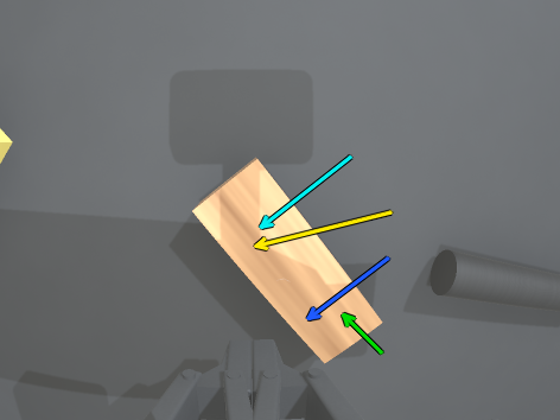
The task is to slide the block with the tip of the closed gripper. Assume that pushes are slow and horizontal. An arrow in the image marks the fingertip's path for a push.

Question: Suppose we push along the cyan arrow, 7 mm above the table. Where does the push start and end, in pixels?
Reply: From (350, 157) to (261, 226)

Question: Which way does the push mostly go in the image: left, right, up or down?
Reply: left

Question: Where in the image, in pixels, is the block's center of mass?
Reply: (292, 263)

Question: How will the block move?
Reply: It slides, and turns counterclockwise by about 40° (seen from above).
